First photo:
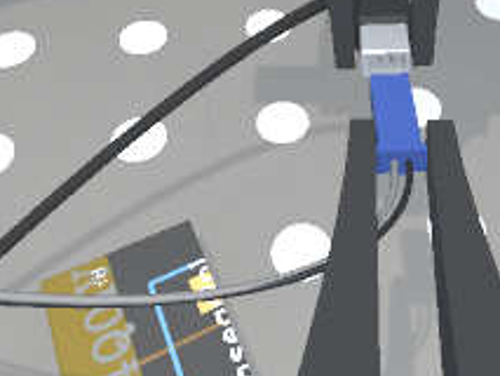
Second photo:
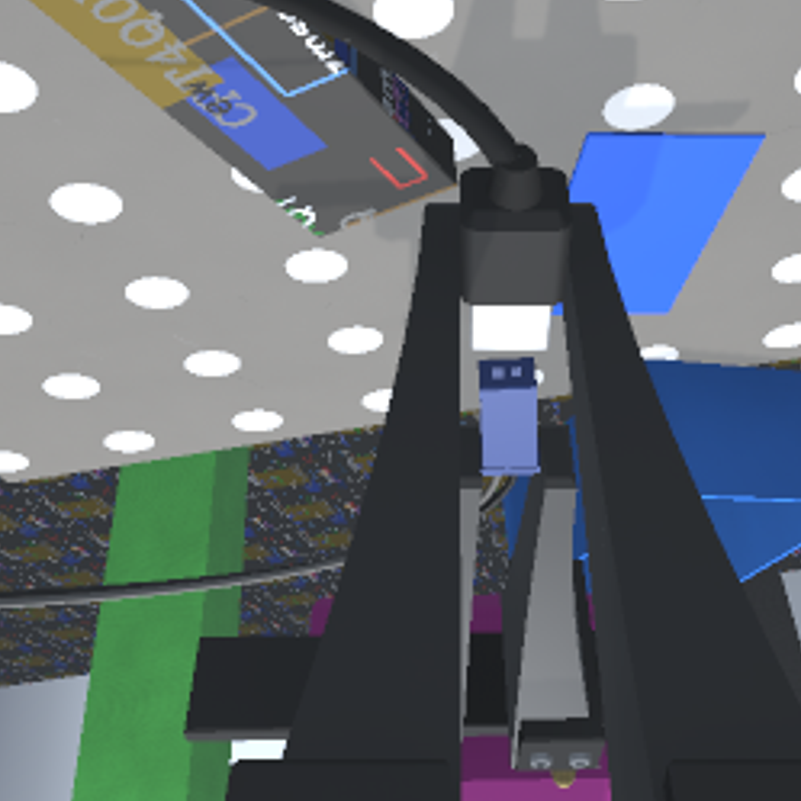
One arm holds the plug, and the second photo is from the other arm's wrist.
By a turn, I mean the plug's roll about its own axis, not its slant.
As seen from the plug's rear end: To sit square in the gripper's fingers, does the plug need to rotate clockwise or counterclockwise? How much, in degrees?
0°

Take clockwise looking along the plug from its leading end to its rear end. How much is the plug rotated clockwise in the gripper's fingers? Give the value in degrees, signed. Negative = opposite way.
0

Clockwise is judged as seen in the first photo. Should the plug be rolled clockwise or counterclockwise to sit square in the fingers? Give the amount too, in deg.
0°
